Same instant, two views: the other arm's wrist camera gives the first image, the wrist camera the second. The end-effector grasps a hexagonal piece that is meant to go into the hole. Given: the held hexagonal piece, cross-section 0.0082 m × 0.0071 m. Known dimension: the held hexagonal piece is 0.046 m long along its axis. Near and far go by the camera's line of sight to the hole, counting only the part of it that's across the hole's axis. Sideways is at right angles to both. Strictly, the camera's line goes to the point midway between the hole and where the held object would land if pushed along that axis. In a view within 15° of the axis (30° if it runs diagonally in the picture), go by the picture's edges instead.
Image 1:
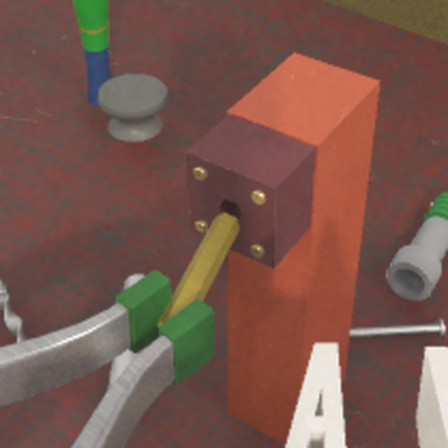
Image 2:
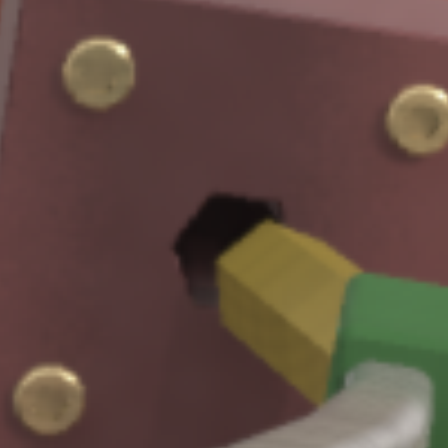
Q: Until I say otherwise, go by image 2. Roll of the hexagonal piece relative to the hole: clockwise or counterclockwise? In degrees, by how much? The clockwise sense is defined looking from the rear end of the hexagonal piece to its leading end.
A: clockwise, 15.0 deg
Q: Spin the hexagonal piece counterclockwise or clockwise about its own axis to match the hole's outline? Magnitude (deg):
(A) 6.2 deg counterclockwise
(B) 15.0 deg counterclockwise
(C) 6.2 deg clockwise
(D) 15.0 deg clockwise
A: B
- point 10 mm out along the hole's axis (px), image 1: (212, 229)
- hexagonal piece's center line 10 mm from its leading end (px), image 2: (324, 323)
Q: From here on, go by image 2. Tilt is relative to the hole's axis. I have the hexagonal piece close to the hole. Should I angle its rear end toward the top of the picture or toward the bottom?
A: Top
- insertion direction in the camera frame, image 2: [-0.17, -0.22, 0.96]
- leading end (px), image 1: (228, 222)
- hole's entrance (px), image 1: (230, 211)
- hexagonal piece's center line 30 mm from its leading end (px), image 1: (192, 290)
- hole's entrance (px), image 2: (236, 254)
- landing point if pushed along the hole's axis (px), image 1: (235, 214)
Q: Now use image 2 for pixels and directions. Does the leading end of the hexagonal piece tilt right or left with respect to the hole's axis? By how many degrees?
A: left, 12.9 deg
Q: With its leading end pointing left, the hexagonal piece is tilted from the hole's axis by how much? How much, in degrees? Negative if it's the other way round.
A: +12.9
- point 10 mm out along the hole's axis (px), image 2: (253, 289)
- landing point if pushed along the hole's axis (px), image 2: (262, 265)
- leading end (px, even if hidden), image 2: (269, 280)
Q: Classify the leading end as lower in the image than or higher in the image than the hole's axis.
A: lower
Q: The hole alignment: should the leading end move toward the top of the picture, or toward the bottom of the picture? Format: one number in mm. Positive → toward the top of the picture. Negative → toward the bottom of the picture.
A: +0.8
